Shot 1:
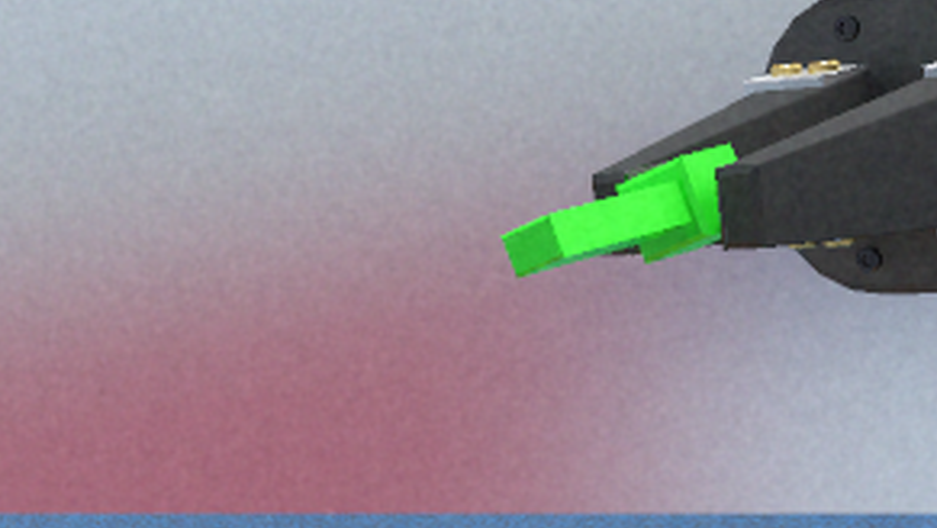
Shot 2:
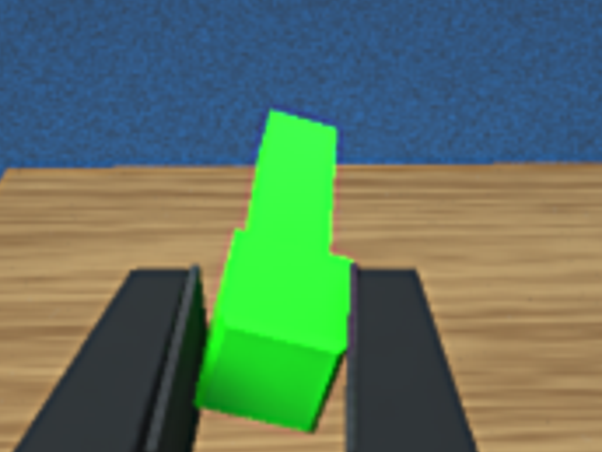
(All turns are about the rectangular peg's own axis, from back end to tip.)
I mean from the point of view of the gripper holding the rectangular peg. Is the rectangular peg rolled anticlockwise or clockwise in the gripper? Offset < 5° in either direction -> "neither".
Clockwise
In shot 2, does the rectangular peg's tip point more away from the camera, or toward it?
Away
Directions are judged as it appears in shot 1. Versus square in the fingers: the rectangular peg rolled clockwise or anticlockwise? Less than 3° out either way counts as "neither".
Anticlockwise
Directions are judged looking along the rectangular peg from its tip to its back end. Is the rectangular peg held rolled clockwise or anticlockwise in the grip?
Anticlockwise
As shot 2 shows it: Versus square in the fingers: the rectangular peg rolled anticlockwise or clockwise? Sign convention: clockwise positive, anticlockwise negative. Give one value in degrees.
+17.8
